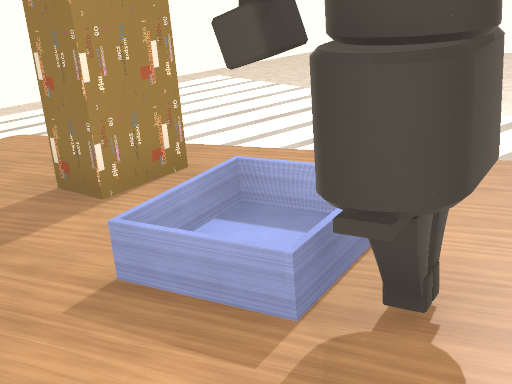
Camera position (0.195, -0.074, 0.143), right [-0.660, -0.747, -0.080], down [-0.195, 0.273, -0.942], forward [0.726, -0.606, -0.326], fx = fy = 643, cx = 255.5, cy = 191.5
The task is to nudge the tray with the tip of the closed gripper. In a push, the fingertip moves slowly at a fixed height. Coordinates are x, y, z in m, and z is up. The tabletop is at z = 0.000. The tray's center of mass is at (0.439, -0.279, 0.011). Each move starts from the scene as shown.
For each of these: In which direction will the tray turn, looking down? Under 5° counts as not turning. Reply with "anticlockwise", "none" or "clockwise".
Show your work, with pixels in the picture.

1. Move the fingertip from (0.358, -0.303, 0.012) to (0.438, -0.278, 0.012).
Center of mass: (261, 231)
Path: (415, 254) to (262, 229)
Looking along the push, its line passes 0.001 m left of the center of mass.
That leaves almost no lever to turn it.
Answer: none

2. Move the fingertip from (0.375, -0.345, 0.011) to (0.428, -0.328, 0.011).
Center of mass: (261, 231)
Path: (435, 220) to (337, 207)
Looking along the push, its line passes 0.044 m right of the center of mass.
Pushing on the right turns it counterclockwise.
Answer: anticlockwise

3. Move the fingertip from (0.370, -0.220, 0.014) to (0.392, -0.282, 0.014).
Center of mass: (261, 231)
Path: (266, 312) to (330, 246)
Looking along the push, its line passes 0.045 m right of the center of mass.
Pushing on the right turns it counterclockwise.
Answer: anticlockwise

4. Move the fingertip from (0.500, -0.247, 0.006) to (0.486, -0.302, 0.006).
Center of mass: (261, 231)
Path: (150, 230) to (239, 208)
Looking along the push, its line passes 0.051 m left of the center of mass.
Pushing on the left turns it clockwise.
Answer: clockwise

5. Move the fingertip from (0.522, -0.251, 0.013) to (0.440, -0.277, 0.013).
Center of mass: (261, 231)
Path: (135, 209) to (257, 228)
Looking along the push, its line passes 0.001 m right of the center of mass.
That leaves almost no lever to turn it.
Answer: none
